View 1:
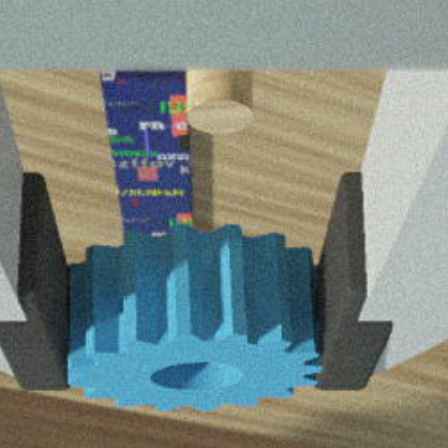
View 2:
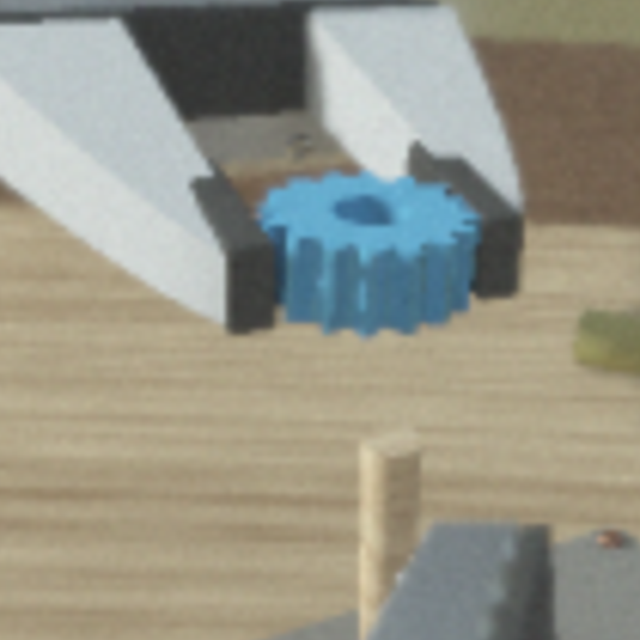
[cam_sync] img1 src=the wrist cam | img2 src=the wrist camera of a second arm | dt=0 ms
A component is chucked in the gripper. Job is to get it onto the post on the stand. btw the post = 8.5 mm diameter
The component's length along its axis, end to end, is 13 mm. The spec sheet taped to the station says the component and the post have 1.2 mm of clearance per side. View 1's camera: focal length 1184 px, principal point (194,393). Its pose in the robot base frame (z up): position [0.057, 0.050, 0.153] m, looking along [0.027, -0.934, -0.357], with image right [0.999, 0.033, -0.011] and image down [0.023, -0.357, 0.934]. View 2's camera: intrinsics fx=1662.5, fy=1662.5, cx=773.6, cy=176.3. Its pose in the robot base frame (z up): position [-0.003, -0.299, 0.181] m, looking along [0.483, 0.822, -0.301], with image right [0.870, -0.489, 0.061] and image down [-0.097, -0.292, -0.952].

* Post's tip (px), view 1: (220,117)
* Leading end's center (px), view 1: (193,275)
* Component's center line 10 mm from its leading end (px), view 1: (196,355)
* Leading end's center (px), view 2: (366,291)
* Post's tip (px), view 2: (393,440)
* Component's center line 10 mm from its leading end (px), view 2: (370,227)
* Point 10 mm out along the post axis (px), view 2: (395,381)
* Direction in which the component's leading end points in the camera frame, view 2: [-0.14, 0.93, 0.34]
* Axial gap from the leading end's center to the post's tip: 23 mm
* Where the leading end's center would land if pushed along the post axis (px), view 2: (362,432)
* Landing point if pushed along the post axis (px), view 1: (193,101)
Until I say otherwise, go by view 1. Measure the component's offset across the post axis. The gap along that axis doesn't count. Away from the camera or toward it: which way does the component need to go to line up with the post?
away
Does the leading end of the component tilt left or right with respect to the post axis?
Left
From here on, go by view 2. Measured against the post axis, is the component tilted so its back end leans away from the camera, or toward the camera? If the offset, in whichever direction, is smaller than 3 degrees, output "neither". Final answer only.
neither
